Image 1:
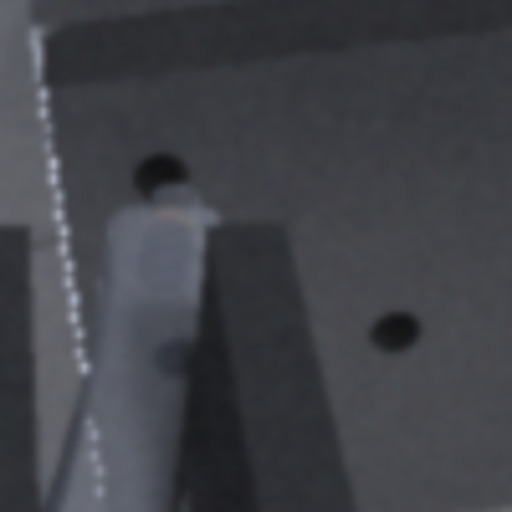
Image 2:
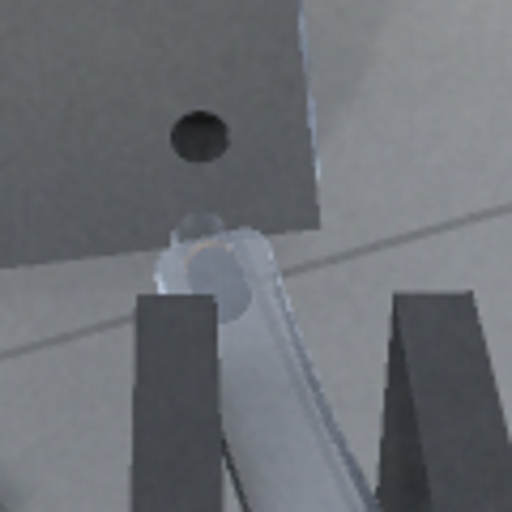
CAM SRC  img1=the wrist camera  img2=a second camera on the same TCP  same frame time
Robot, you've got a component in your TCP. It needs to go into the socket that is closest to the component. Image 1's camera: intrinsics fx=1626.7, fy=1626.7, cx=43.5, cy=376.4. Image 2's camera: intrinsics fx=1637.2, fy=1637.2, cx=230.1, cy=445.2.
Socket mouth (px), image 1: [160, 177]
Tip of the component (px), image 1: [176, 204]
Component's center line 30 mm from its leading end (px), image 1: [130, 438]
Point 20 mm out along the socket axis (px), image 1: [181, 314]
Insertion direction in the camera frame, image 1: [-0.03, -0.64, 0.77]
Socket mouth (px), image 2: [200, 138]
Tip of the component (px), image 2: [197, 233]
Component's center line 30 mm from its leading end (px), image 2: [291, 471]
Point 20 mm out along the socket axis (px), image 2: [204, 270]
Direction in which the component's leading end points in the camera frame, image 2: [-0.23, -0.63, 0.74]
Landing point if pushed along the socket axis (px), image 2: [196, 173]
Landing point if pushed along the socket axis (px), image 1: [166, 144]
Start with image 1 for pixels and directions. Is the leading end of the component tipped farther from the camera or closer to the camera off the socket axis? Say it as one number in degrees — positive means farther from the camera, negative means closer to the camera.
2.7
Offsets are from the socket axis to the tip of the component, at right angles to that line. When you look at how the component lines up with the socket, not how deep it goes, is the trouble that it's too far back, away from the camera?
No
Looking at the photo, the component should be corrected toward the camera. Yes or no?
No
